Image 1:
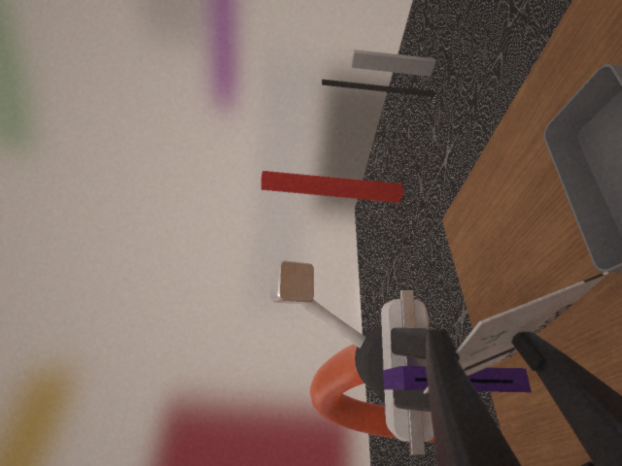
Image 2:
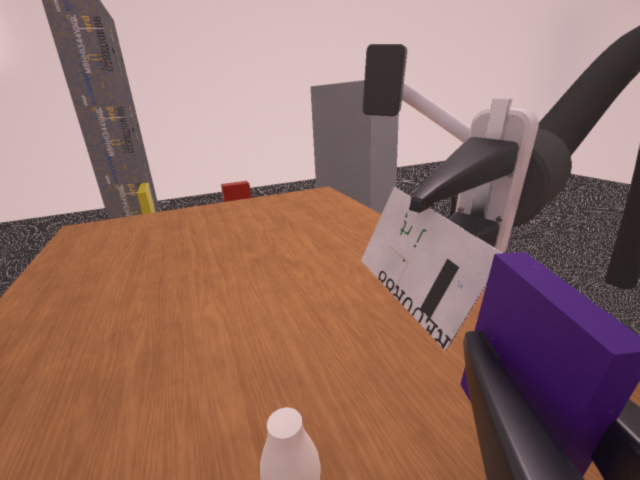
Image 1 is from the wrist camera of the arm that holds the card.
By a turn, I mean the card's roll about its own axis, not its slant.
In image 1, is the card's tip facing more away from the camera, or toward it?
Away

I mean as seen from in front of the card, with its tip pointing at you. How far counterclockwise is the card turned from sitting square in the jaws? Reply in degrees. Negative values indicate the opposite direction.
-20

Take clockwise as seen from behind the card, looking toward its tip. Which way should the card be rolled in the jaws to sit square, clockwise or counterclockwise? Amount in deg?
Clockwise, 20 deg

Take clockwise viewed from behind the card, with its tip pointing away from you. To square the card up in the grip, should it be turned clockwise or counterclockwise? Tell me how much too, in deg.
Clockwise, 20 deg
